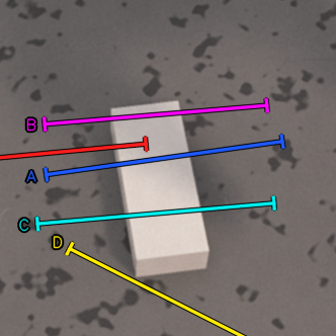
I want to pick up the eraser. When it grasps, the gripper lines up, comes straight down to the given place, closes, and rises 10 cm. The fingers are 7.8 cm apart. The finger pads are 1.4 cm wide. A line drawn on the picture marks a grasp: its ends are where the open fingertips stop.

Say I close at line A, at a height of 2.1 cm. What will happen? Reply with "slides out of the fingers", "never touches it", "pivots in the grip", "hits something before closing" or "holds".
never touches it
